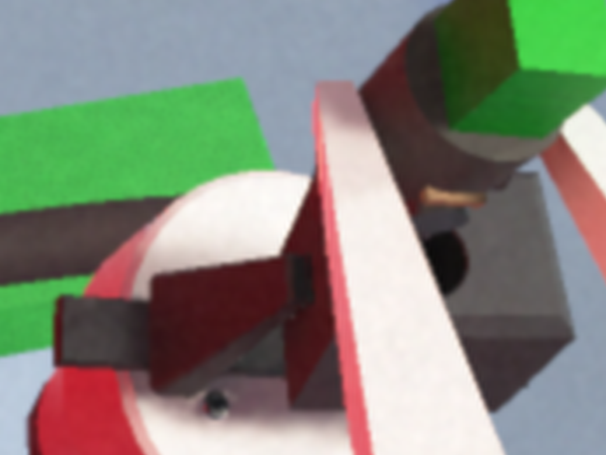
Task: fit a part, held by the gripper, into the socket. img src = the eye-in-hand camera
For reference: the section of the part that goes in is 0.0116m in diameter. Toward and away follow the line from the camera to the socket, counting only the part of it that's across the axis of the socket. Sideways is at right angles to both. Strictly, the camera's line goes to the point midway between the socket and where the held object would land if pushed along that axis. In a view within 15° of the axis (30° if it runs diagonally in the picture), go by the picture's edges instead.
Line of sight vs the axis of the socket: 29°

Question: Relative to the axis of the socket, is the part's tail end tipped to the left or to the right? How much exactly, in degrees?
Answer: Right, 9°

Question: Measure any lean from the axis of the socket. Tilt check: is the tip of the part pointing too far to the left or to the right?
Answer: left
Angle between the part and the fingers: 54°
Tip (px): [347, 207]
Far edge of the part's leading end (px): [365, 178]
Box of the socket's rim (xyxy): [378, 213, 466, 296]

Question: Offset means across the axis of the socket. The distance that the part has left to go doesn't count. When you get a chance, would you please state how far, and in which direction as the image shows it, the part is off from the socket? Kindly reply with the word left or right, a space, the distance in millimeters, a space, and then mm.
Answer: left 12.3 mm

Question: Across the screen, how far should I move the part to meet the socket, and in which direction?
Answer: 12.3 mm to the right
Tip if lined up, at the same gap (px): [444, 221]
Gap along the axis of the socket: 11.4 mm

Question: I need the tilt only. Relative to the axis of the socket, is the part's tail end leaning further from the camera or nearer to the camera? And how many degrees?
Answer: Nearer, 1°
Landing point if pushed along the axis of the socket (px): [330, 240]
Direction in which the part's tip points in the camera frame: [-0.22, 0.49, 0.84]
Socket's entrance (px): [422, 254]
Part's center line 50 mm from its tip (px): [513, 53]
